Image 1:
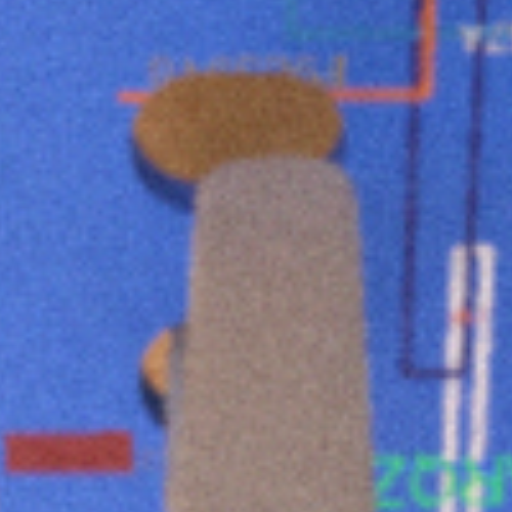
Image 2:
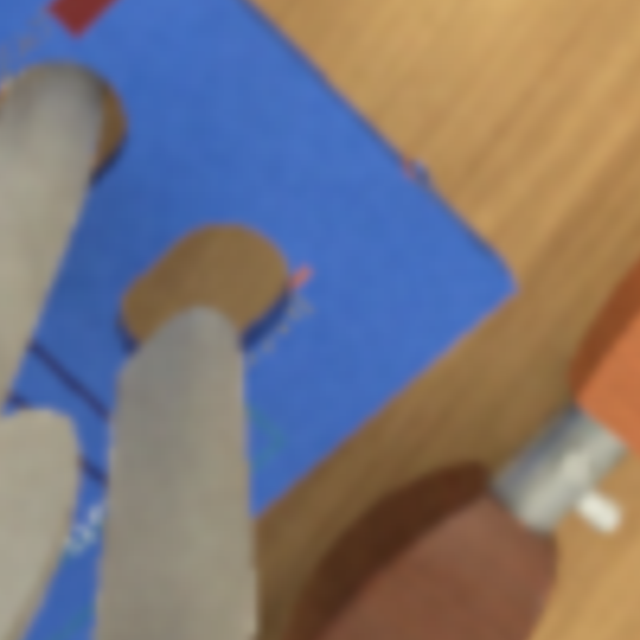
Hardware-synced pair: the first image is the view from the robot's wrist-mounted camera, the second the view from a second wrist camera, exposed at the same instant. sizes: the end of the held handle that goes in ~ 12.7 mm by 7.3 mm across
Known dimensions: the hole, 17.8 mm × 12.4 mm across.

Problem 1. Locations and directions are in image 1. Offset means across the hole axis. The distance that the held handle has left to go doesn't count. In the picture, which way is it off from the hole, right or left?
right

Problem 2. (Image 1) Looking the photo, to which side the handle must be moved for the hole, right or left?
Left
